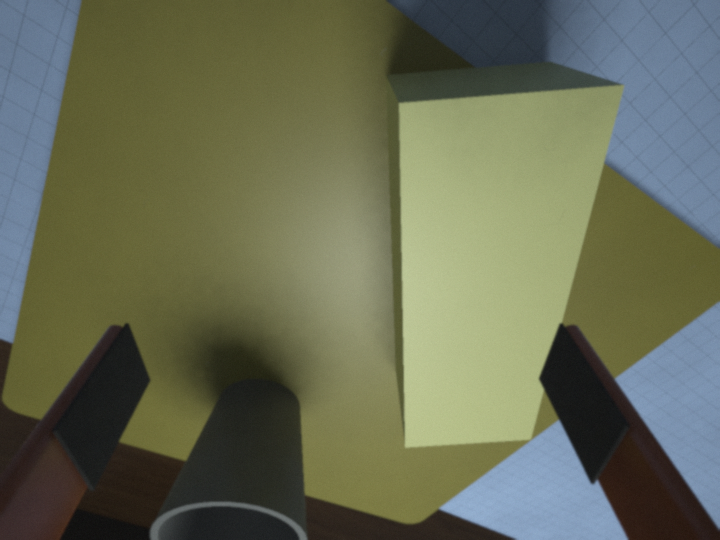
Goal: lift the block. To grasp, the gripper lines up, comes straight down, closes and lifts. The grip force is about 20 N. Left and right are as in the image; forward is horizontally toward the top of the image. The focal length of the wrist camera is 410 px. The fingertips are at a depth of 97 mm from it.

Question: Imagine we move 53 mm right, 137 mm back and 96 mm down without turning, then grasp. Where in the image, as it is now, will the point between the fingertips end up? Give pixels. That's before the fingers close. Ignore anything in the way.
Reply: (436, 398)

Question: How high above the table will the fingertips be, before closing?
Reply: 12 mm

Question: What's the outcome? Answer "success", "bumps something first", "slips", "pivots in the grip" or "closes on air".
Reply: closes on air
